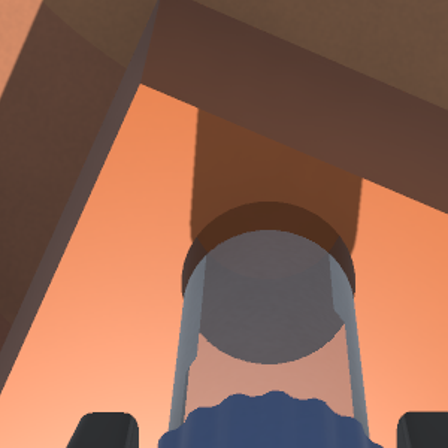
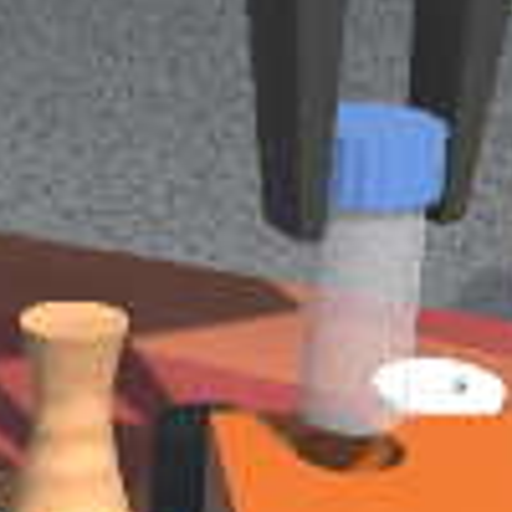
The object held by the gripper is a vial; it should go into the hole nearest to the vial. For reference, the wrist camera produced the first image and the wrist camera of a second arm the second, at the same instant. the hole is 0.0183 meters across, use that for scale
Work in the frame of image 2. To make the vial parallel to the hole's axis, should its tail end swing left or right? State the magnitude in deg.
0°

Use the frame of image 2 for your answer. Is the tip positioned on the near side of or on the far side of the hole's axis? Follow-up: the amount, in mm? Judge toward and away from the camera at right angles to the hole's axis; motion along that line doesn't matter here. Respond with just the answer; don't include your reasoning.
0.0 mm

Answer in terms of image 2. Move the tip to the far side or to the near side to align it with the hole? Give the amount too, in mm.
0.0 mm

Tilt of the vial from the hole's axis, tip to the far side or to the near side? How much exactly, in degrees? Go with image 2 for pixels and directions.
0°

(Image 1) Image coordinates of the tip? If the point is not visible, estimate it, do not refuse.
(268, 306)

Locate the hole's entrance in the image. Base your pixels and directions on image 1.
(268, 283)

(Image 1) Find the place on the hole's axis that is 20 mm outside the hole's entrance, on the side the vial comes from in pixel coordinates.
(269, 374)

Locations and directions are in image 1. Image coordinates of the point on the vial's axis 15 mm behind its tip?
(268, 376)

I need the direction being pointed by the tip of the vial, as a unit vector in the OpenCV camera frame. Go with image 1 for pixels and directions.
[0.01, -0.20, 0.98]

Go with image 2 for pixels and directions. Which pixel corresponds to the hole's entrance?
(349, 448)

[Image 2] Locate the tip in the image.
(351, 417)

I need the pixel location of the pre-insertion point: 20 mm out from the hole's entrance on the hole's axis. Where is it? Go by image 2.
(358, 332)

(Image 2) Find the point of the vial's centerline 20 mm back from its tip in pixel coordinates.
(361, 300)

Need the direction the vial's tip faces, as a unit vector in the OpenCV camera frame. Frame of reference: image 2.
[-0.05, 0.93, 0.37]

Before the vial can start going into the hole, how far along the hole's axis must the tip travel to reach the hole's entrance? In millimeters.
5.5 mm

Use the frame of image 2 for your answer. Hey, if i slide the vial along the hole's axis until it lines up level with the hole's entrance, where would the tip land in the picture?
(349, 448)

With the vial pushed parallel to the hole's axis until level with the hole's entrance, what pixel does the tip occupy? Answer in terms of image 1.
(268, 283)

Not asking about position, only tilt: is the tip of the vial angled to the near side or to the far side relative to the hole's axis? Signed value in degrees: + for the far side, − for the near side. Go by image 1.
0
